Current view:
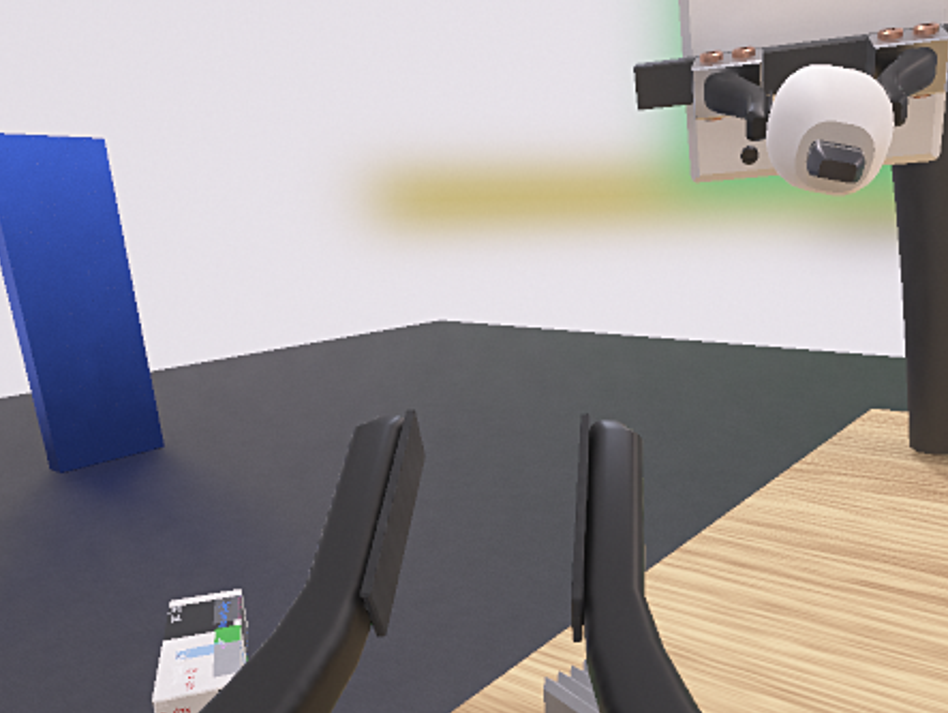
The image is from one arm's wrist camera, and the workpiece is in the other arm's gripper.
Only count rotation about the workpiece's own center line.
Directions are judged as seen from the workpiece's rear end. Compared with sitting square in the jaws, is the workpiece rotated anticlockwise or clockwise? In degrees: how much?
16° anticlockwise
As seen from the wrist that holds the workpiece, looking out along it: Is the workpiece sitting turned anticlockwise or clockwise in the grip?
anticlockwise
